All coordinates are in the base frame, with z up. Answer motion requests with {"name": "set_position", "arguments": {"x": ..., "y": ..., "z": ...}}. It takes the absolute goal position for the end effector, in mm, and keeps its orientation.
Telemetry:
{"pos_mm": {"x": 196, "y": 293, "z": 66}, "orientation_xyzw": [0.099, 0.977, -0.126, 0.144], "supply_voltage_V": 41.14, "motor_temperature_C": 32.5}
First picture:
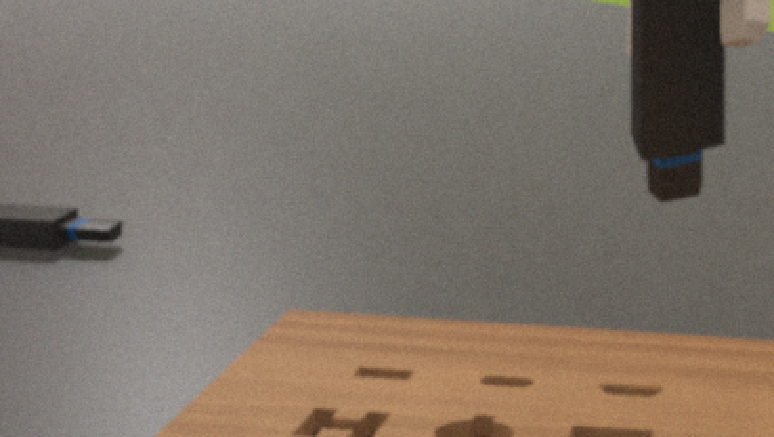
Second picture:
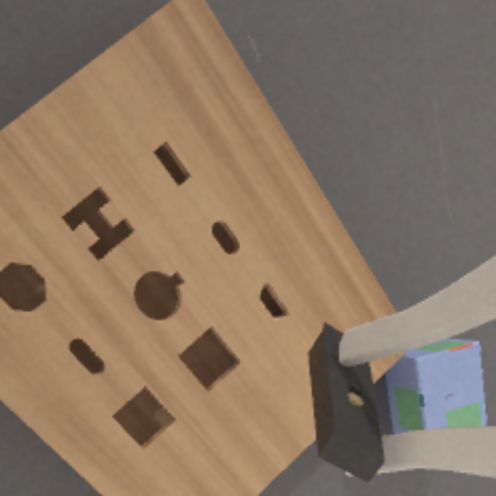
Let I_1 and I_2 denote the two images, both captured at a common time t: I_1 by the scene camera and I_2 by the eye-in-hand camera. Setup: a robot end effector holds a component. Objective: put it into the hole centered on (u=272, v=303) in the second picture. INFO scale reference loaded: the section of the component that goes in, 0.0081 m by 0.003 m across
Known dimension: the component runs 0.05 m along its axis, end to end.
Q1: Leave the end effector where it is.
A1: {"name": "set_position", "arguments": {"x": 196, "y": 293, "z": 66}}
